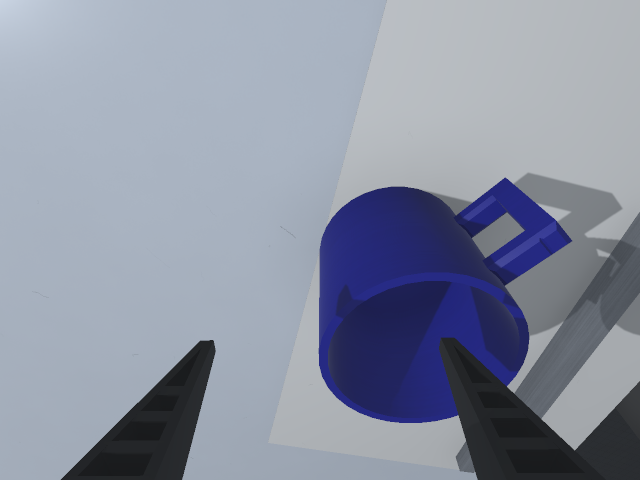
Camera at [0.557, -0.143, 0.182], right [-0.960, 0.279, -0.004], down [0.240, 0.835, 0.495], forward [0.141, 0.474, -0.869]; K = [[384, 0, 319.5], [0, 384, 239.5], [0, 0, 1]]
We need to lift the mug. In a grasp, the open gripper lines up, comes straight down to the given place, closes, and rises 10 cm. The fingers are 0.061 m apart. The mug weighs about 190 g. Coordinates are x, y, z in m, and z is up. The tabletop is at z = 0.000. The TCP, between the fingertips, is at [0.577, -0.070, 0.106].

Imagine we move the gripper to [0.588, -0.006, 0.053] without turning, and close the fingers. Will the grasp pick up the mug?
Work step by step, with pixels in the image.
Open fingertips: [275, 363] and [403, 362]
Their height above the table: 0.053 m
Way in: clear.
The fingers overlap it by 0.024 m from their tips.
Width at the pads: 0.013 m
Once gripped, the pads press on it about 5° from head-on.
Weight: about 190 g
Center of mass: [410, 280], 0.044 m horizontally from the middle of where it's gripped
The pads can hold that.
Answer: Yes.

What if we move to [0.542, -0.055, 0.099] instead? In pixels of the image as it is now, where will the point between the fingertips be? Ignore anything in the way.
[455, 339]

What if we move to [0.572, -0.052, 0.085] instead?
[354, 334]

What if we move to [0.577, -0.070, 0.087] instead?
[326, 300]

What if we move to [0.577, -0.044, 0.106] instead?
[349, 404]

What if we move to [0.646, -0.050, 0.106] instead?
[135, 432]

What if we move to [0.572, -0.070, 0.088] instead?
[341, 298]
